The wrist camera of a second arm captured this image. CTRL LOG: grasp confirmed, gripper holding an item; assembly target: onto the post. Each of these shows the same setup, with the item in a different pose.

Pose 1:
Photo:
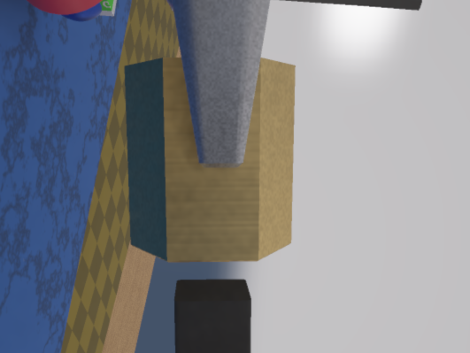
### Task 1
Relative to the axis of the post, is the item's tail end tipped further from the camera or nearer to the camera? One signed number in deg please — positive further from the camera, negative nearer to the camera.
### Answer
0
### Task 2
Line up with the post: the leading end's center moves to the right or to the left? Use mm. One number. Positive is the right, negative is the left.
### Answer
0.1
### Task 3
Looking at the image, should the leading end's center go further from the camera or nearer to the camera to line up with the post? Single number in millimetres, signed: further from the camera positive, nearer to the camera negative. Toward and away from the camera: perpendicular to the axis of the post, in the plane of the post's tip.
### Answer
0.0
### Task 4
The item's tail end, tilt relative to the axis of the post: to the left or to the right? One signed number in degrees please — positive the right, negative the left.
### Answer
0

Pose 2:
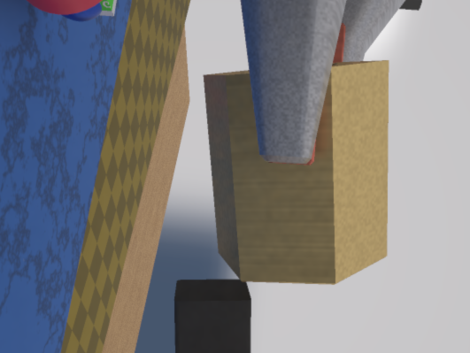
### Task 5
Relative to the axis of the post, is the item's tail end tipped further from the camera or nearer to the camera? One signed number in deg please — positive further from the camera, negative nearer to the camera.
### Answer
-6
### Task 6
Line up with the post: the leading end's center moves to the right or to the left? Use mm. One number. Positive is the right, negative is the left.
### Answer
-14.6
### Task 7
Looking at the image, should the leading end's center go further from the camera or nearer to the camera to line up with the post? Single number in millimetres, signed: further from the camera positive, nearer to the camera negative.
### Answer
3.6
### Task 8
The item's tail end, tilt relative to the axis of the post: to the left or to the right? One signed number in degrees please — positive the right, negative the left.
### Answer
-4

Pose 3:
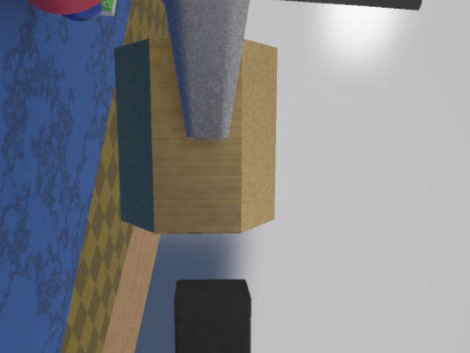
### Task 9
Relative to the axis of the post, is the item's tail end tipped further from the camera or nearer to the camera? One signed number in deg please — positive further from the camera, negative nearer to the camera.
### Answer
0
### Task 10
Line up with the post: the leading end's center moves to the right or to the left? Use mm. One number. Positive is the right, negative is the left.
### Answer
2.4
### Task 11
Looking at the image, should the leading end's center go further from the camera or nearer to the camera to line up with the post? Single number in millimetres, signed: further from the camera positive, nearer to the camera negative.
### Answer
-5.3
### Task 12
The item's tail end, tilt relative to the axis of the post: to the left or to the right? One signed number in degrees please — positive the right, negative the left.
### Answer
0

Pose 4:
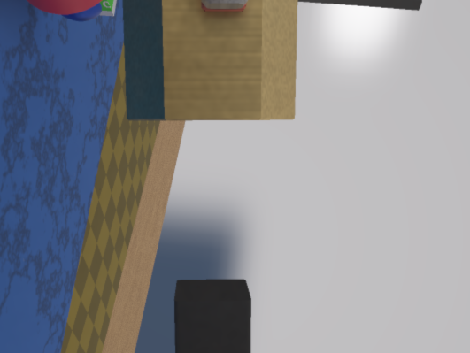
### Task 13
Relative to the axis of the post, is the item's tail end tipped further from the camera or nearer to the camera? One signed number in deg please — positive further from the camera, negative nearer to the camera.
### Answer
0
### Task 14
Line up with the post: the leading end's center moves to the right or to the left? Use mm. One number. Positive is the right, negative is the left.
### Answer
0.0
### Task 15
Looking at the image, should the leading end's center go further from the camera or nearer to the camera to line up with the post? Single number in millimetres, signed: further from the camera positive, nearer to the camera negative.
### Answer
0.0
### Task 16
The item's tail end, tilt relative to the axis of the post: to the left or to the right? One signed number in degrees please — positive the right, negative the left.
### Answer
0

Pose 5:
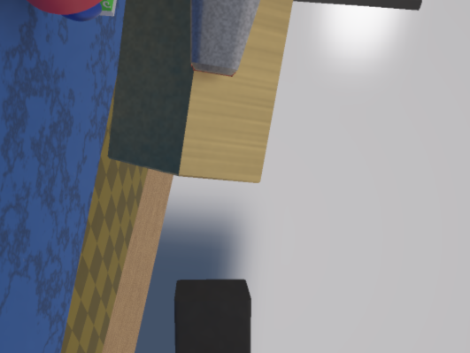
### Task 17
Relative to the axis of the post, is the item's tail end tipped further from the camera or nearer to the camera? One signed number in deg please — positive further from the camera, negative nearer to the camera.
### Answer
-2
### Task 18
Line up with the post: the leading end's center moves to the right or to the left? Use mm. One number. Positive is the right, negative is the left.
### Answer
3.9
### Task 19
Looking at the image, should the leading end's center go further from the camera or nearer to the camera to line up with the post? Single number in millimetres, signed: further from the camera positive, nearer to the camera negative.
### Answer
0.3
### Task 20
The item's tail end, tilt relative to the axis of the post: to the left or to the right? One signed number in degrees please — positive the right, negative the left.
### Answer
9

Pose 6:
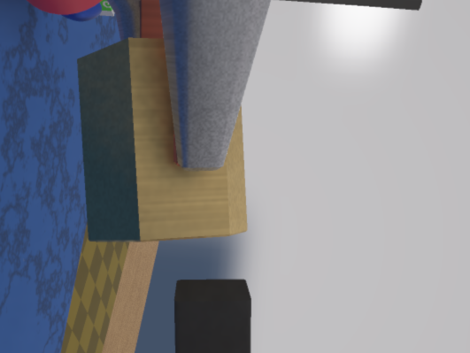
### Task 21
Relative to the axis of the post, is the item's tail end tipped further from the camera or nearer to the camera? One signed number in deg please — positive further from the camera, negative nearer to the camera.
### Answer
9
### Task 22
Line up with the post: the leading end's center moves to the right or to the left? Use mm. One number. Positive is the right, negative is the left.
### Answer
6.9
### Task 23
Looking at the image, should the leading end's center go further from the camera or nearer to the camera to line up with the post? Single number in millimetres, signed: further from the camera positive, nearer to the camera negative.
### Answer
0.0
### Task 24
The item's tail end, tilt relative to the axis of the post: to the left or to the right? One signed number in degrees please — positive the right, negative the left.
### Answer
-2

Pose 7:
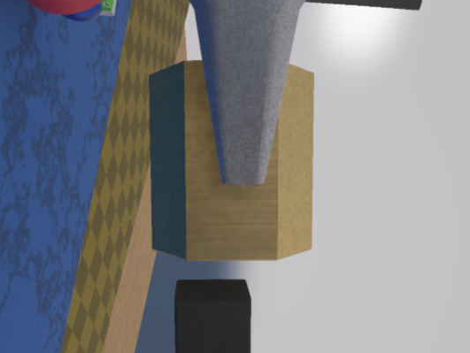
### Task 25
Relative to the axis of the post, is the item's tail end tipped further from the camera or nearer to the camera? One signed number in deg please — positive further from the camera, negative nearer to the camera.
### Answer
5
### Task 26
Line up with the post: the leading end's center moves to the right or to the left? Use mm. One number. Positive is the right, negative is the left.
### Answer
-3.4
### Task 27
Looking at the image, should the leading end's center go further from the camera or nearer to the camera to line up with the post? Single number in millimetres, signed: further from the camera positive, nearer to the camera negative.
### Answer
-0.4
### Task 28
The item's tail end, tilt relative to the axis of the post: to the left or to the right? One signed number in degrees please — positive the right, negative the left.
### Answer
0

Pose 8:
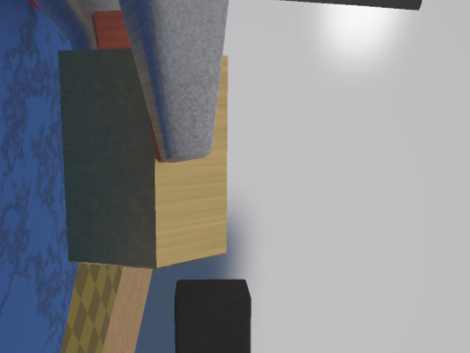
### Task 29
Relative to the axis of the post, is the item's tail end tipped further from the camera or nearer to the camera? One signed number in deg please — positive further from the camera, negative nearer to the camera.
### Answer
0
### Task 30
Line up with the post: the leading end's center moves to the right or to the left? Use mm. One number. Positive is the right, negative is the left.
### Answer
11.2
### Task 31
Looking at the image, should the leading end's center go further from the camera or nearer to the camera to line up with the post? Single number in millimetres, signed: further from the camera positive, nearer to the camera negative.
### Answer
4.4
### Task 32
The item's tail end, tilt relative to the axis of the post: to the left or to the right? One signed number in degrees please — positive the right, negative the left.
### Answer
0
